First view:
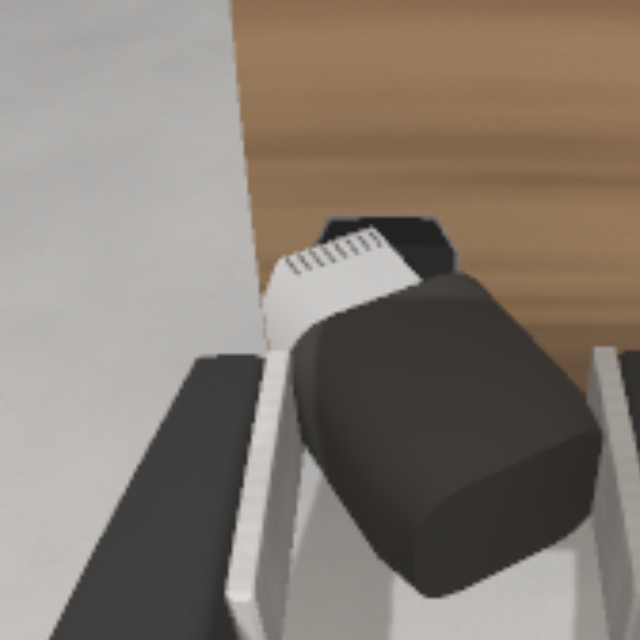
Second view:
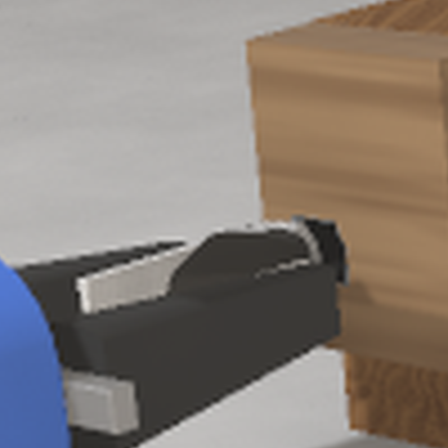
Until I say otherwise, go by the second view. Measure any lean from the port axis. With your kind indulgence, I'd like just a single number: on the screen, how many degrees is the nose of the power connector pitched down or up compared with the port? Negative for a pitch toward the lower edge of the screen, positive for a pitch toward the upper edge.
+12°

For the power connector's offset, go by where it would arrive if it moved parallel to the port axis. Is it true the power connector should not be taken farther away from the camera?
Yes

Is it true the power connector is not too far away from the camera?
No

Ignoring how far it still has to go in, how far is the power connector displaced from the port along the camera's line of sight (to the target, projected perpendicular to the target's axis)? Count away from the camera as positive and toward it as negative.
+6 mm

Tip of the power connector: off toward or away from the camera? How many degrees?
Away, 28°

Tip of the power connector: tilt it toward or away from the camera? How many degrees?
Toward, 28°

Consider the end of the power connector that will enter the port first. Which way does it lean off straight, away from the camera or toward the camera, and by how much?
Away from the camera, 28°

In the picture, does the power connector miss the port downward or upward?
It misses upward in the picture.

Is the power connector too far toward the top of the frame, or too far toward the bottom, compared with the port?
Too far toward the top
